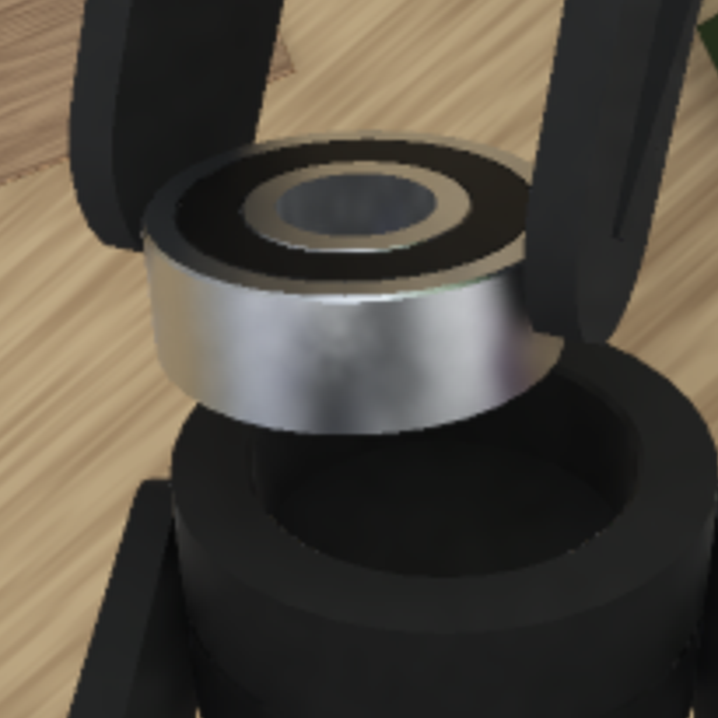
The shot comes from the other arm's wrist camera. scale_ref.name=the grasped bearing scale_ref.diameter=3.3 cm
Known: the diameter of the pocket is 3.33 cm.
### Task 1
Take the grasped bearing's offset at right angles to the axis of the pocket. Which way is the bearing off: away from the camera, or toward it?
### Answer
toward

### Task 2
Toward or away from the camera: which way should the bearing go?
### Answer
Away from the camera

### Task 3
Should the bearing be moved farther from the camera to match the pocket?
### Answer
Yes

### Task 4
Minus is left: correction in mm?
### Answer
6.8 mm

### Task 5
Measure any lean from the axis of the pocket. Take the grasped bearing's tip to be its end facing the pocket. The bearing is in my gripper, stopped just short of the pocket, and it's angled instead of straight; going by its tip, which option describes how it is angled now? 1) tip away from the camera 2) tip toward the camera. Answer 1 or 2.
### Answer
2

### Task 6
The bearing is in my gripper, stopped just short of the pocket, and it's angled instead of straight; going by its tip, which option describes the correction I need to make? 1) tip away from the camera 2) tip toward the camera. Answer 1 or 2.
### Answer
1

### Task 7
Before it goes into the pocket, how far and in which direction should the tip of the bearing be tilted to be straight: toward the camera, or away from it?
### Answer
3° away from the camera
